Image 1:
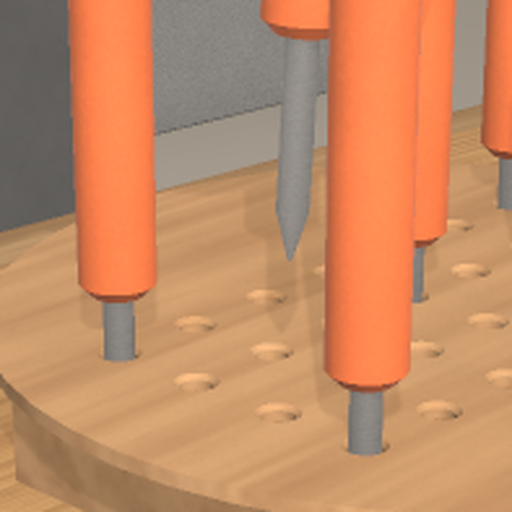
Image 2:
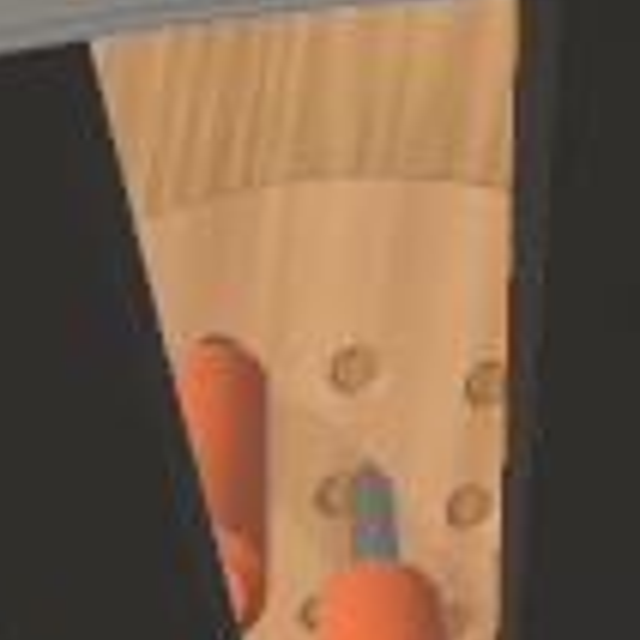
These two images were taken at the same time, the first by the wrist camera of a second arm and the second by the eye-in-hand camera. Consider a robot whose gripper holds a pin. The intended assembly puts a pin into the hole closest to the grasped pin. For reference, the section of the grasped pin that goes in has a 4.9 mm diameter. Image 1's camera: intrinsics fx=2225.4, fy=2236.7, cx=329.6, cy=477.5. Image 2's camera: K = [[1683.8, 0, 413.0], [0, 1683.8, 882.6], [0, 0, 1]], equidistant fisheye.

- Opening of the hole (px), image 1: (278, 412)
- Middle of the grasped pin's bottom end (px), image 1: (289, 259)
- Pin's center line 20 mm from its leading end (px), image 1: (297, 123)
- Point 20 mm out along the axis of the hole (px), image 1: (279, 284)
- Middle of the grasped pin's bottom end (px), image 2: (368, 462)
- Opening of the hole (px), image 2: (357, 374)
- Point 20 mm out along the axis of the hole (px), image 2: (365, 428)
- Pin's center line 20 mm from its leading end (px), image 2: (374, 543)
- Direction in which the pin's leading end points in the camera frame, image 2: [-0.05, -0.62, 0.78]
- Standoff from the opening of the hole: 22.9 mm
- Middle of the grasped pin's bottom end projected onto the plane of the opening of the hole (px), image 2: (359, 396)
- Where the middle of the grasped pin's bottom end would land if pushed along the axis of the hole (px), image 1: (288, 405)

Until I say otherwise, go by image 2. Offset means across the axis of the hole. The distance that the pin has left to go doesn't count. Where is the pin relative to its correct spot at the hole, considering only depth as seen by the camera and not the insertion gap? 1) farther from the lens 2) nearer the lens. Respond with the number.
1

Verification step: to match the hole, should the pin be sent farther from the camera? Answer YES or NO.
NO

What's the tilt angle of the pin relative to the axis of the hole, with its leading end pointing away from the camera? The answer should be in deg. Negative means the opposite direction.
-3

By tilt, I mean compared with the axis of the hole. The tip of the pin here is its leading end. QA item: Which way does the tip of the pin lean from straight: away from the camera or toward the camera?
The tip leans 3° toward the camera.

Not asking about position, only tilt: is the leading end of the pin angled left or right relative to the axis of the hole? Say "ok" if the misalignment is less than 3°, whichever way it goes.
ok

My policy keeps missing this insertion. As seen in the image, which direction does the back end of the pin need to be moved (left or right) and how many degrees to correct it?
Right, 2 degrees
